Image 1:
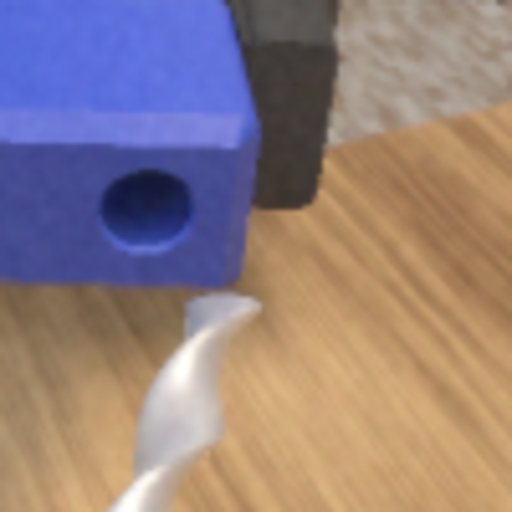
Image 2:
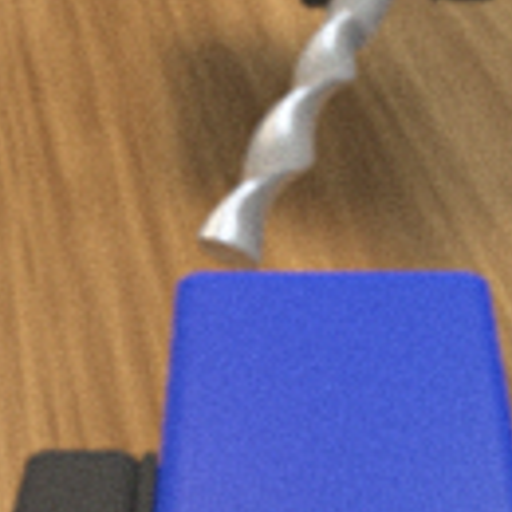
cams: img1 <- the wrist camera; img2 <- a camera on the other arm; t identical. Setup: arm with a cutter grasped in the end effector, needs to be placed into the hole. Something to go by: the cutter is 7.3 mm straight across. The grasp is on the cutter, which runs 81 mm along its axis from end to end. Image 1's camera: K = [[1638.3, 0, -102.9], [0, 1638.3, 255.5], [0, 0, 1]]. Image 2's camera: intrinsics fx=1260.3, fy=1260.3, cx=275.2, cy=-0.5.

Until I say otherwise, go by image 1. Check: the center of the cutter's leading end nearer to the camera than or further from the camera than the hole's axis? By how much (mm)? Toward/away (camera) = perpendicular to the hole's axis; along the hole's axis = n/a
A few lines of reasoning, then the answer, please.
Image 1: leading end at [223, 308], hole at [146, 212]
Image 2: leading end at [227, 253], hole at [292, 327]
Let g be the gap along the axis, d the offset away from image 1's camera, and s the offset to the right in image 1
s ≈ 5.8 mm
In image 1 it looks 9.7 mm out along the axis: 0.54 g + 0.84 d - 0.03 s = 9.7
In image 2 it looks 7.4 mm out along the axis: 0.76 g - 0.64 d + 0.14 s = 7.4
Solving: g = 12.0 mm, d = 4.0 mm
So: Further, 4.0 mm
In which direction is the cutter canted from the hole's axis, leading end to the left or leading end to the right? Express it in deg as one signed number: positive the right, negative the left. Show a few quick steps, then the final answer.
Leading end at [223, 308]
20 mm back along its center line: [171, 452]
If it were straight, that would be at [249, 450]
The difference has a component of 77.5 px to the left
At about 12.19 px/mm, that's 77.5 / 12.19 = 6.4 mm
Its back end leans asin(6.4 / 20) = 19° that way, so its leading end points to the right
So: 19
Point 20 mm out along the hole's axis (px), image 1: [161, 335]
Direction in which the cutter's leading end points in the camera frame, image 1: [0.36, -0.58, 0.73]
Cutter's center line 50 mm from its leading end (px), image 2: [356, 13]
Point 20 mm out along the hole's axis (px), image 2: [291, 181]
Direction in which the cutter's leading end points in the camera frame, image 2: [-0.32, 0.49, -0.82]
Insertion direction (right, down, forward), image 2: [-0.01, 0.57, -0.82]
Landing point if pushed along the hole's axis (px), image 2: [223, 347]
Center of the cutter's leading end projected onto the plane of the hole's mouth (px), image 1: [211, 237]
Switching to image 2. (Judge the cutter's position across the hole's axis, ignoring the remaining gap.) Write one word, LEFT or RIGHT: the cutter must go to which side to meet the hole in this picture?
RIGHT
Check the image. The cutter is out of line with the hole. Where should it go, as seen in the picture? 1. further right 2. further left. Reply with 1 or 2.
1
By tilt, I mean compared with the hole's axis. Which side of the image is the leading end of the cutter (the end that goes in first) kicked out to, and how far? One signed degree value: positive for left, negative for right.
18°
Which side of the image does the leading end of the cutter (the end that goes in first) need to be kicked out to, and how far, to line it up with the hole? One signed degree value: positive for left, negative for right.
-18°
